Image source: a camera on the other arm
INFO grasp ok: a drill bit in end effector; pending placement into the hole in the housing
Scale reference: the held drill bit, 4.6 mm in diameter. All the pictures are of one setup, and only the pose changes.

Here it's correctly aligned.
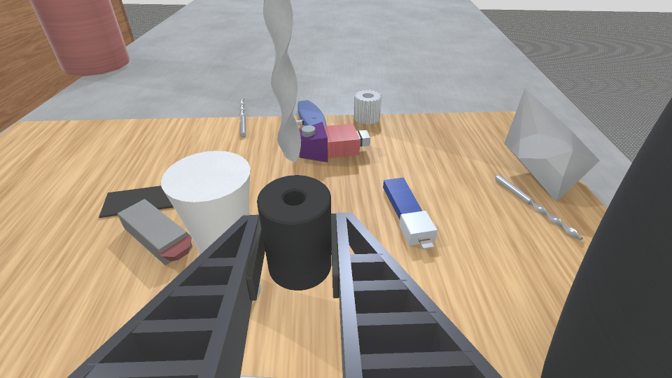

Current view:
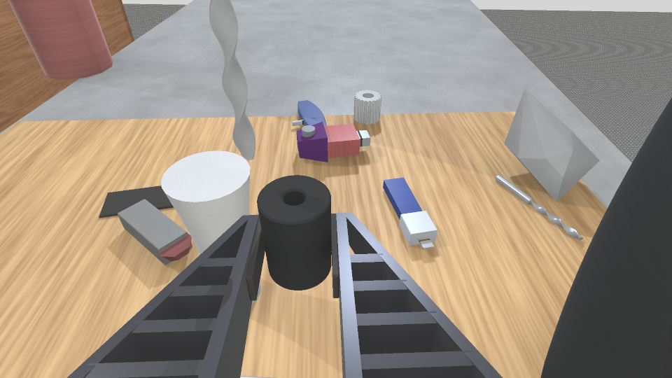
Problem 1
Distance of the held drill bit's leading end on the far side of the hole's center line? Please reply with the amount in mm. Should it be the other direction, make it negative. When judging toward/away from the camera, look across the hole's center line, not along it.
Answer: 7

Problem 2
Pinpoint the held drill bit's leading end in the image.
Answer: [247, 155]

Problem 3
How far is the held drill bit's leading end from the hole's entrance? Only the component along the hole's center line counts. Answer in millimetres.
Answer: 8 mm
